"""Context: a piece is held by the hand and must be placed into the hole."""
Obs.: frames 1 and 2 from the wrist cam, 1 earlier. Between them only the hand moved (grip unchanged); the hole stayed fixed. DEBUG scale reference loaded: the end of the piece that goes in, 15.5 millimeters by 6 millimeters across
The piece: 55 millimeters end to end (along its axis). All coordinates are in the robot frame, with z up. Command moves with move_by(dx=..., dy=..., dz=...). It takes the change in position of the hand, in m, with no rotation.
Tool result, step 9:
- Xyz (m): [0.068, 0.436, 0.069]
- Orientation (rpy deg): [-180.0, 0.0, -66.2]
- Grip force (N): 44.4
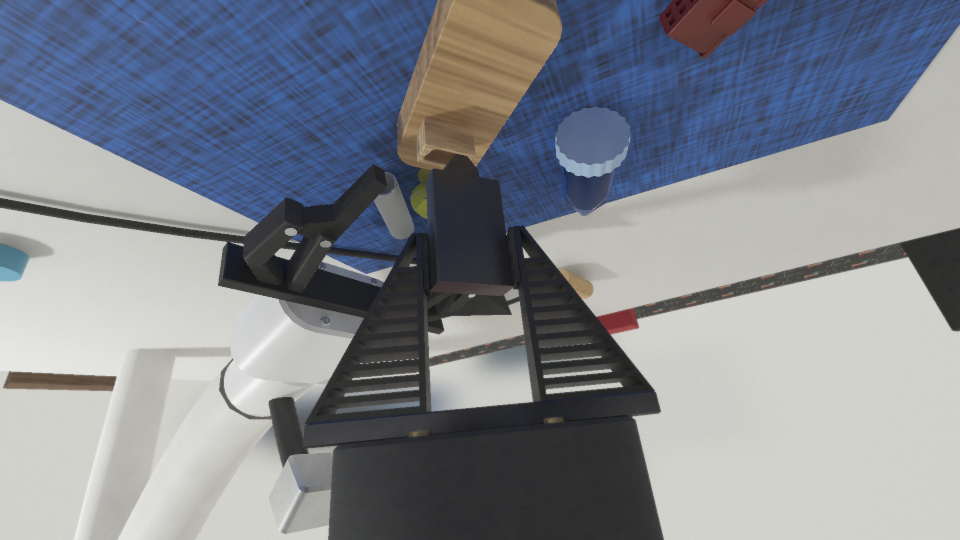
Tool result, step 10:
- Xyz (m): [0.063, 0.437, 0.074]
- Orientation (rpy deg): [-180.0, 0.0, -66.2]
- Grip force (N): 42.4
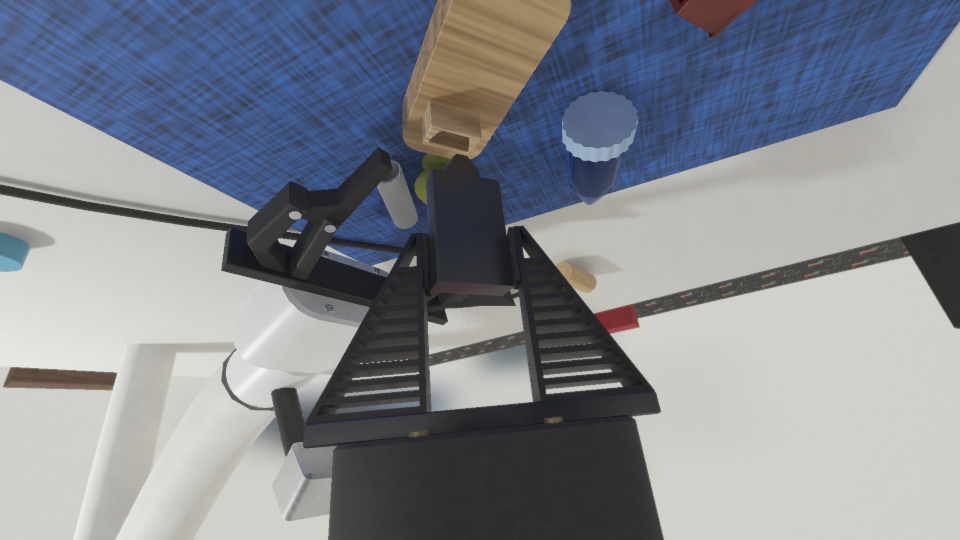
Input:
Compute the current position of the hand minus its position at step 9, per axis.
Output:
[-0.005, 0.001, 0.005]
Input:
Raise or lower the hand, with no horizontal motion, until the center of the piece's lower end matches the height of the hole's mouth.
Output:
move_by(dx=0.000, dy=0.000, dz=-0.008)
